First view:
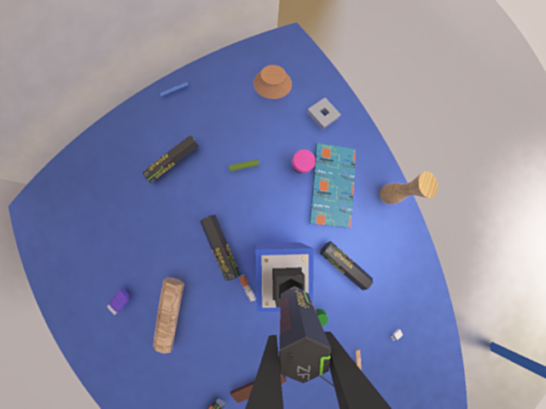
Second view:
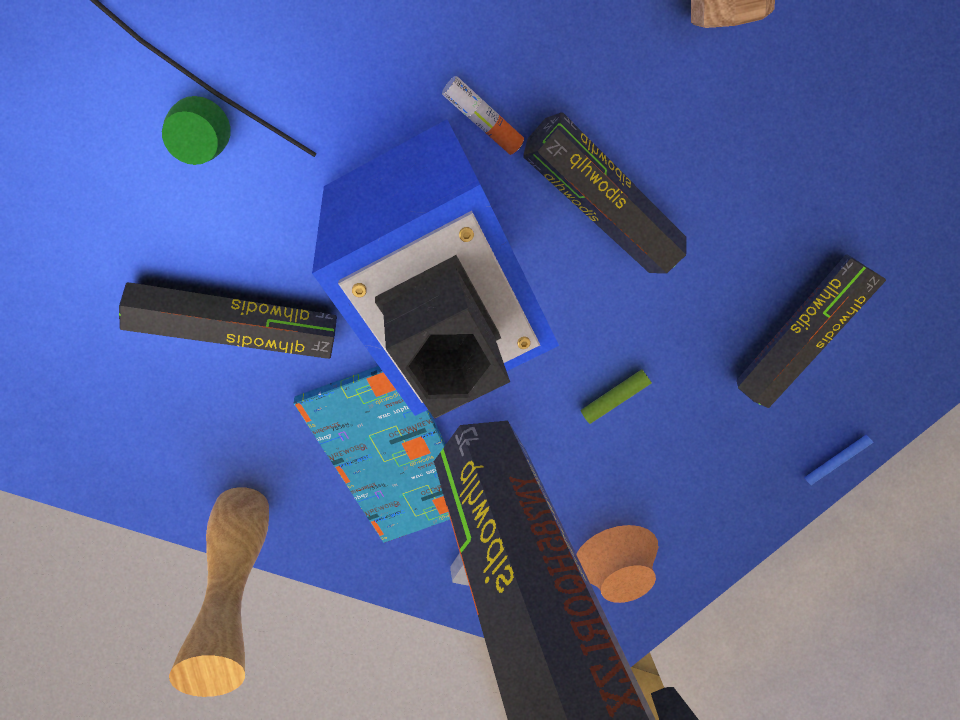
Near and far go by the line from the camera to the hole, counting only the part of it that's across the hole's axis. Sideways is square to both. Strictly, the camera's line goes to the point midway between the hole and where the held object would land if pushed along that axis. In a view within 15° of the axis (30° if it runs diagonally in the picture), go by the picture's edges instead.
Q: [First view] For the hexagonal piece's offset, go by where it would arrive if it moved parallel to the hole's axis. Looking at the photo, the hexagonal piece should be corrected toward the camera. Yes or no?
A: No
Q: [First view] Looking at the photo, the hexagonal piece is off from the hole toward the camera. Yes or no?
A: Yes
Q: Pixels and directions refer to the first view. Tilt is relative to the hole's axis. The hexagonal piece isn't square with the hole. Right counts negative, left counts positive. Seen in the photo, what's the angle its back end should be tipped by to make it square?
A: -4°
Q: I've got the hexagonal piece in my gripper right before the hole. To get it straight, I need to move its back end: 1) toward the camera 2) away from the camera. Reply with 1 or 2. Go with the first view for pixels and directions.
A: 2
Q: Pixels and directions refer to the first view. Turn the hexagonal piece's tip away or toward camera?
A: toward
